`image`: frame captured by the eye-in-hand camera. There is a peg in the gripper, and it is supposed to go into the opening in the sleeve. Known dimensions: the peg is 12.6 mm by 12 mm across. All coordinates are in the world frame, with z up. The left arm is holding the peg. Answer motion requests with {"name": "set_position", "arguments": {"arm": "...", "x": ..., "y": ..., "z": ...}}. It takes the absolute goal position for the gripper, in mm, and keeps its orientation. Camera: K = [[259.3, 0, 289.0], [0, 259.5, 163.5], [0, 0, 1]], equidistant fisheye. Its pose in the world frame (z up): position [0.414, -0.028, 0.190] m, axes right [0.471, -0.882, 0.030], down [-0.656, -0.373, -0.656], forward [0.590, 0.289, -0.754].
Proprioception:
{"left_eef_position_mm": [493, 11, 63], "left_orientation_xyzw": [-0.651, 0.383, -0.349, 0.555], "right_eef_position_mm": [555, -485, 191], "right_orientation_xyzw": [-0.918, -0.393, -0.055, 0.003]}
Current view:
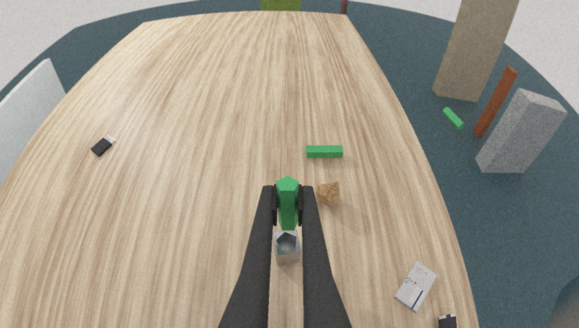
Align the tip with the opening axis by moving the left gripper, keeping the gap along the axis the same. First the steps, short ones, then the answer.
Now at [493, 11, 63]
Move by [-5, -2, 0]
x: 493 - 5 = 488
y: 11 - 2 = 9
z: 63 + 0 = 63
Answer: {"name": "set_position", "arguments": {"arm": "left", "x": 488, "y": 9, "z": 63}}
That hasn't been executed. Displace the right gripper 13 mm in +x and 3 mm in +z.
{"name": "set_position", "arguments": {"arm": "right", "x": 568, "y": -485, "z": 194}}
